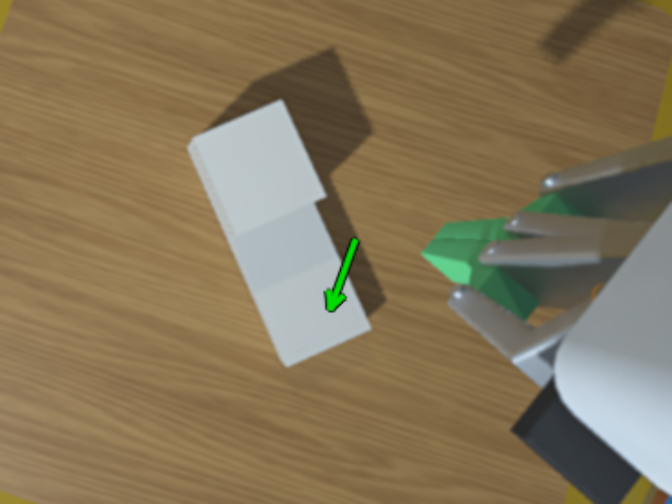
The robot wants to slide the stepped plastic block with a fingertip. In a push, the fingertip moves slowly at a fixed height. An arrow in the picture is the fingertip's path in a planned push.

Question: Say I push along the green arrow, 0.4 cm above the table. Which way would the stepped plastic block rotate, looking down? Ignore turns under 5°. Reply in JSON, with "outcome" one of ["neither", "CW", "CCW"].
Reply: {"outcome": "CW"}
